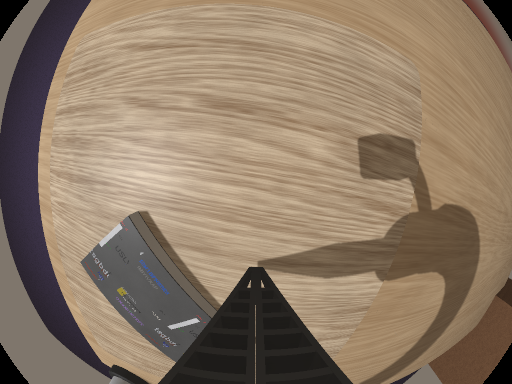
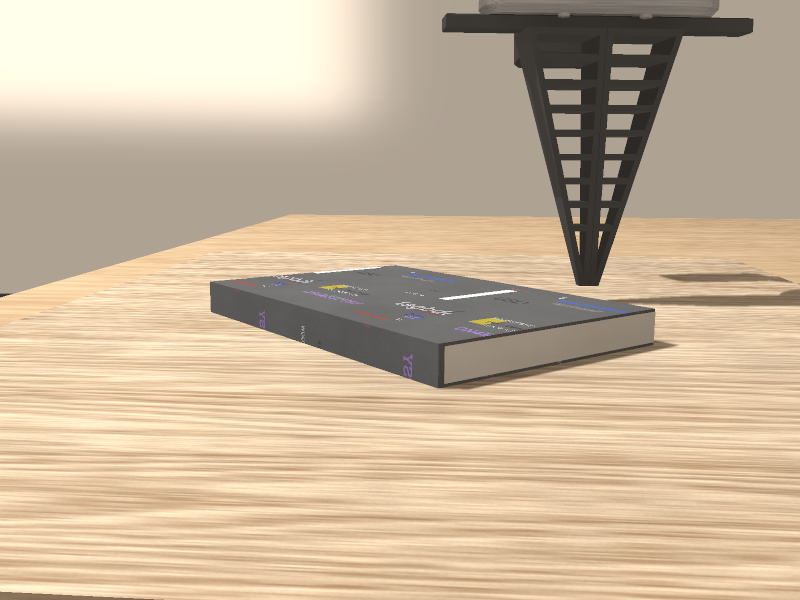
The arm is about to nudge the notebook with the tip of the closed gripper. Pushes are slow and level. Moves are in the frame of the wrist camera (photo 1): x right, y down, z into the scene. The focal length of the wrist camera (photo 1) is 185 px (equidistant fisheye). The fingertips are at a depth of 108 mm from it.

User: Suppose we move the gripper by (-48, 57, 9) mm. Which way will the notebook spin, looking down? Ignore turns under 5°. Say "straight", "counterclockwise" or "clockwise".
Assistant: clockwise

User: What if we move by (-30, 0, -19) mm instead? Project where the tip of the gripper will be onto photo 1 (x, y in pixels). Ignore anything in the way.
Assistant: (200, 282)

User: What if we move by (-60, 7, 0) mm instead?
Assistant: (168, 273)
